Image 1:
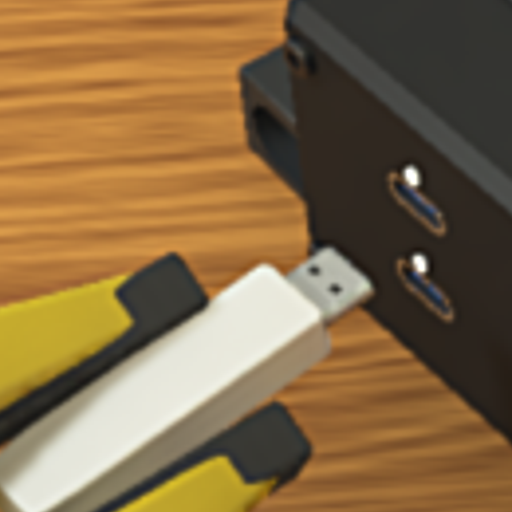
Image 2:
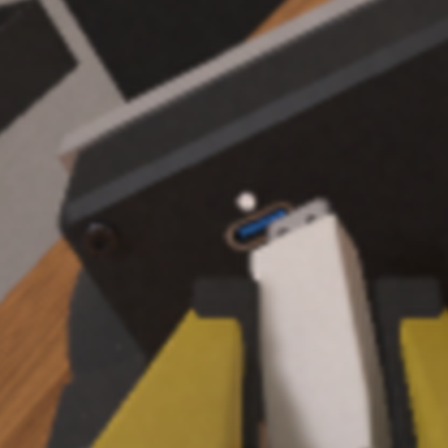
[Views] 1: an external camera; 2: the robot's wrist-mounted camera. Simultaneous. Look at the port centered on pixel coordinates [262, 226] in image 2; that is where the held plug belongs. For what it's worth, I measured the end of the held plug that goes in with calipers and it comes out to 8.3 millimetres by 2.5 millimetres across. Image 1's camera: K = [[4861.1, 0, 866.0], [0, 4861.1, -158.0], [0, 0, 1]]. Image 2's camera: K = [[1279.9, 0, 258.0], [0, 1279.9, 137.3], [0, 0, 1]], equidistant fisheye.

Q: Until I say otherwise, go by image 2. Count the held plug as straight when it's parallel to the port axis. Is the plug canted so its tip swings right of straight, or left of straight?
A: Left
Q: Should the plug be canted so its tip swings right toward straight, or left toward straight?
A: Right
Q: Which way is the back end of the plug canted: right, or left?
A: It's canted right.
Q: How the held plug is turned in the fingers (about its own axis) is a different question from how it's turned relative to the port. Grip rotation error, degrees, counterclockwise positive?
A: +29°
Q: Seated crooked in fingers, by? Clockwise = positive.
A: -29°
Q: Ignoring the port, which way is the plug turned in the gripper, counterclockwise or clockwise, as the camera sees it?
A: It's turned counterclockwise in the gripper.
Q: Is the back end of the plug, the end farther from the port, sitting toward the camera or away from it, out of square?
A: Away from it
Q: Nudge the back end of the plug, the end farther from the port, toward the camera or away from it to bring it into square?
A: Toward the camera
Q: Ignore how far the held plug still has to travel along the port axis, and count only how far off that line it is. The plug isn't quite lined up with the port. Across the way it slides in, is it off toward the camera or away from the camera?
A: toward
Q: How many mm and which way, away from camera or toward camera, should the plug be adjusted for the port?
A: 8.9 mm away from the camera.
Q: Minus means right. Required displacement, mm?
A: 4.6 mm
